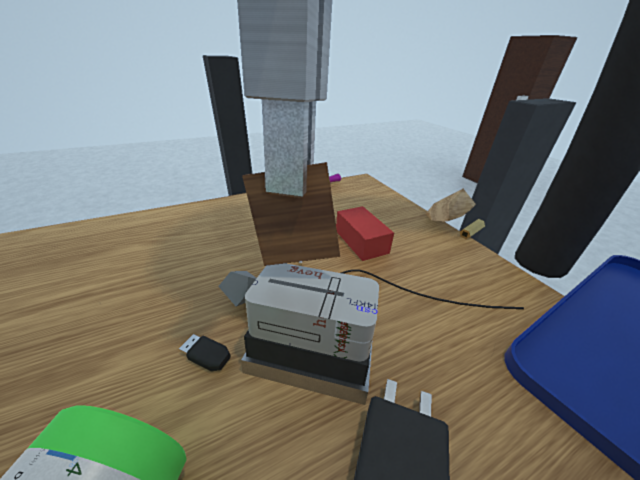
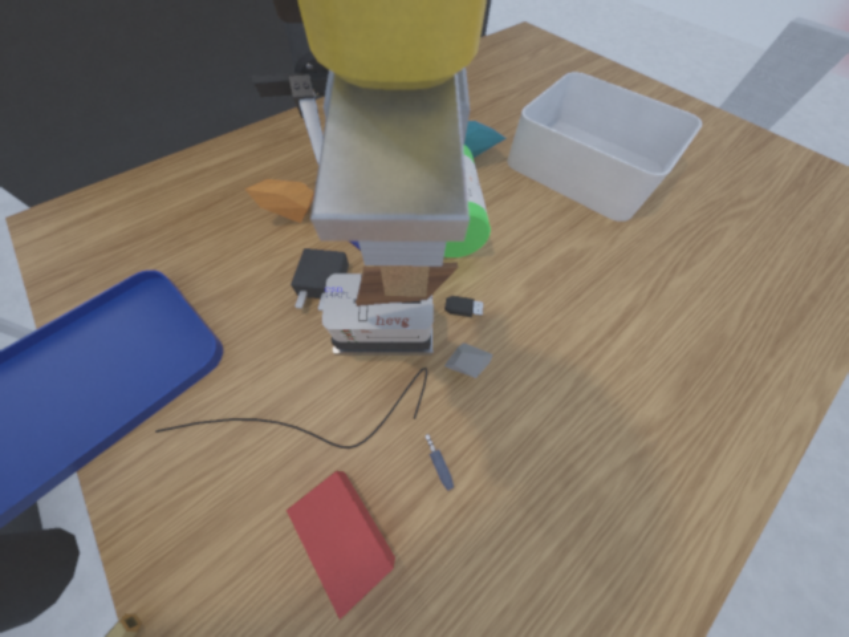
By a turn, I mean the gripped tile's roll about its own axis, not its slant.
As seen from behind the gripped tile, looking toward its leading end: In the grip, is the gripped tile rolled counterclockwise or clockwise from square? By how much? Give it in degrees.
counterclockwise, 11.3°
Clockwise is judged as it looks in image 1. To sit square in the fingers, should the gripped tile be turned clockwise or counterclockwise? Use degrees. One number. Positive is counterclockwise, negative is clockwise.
-11.3
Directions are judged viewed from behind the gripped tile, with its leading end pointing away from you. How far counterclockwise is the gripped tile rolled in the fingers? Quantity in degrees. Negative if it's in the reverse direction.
11.3
